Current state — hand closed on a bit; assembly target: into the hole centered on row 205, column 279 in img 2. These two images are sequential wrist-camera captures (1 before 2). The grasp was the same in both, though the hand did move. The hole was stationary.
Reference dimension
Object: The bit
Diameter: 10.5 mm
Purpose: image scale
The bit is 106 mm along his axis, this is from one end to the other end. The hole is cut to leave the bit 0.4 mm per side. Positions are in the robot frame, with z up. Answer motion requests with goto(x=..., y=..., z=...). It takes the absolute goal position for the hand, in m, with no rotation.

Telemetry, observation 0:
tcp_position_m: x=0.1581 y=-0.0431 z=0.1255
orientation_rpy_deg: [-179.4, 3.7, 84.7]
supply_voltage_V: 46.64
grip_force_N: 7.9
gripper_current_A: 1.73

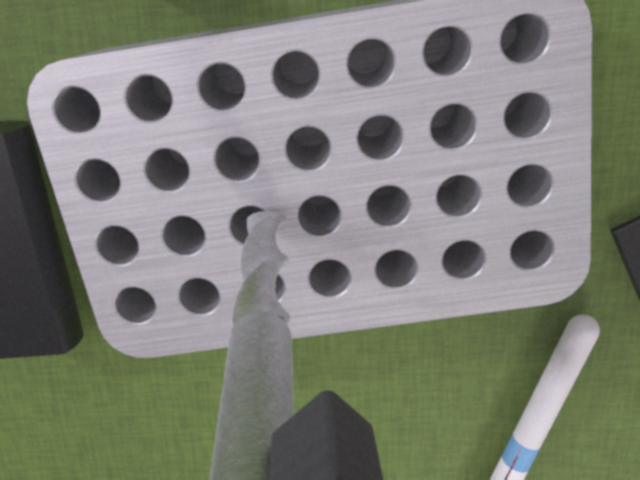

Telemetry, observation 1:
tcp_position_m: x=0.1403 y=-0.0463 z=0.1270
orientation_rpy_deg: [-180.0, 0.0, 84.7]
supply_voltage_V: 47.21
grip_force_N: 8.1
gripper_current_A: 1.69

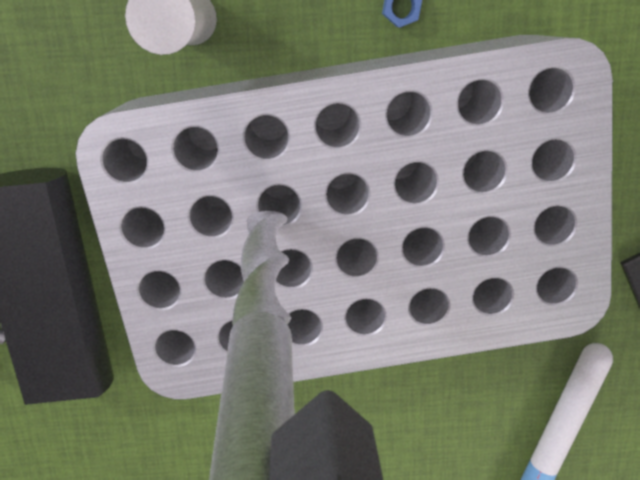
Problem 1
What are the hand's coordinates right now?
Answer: x=0.1403 y=-0.0463 z=0.1270
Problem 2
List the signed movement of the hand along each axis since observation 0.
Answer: x=-0.0178 y=-0.0032 z=0.0015
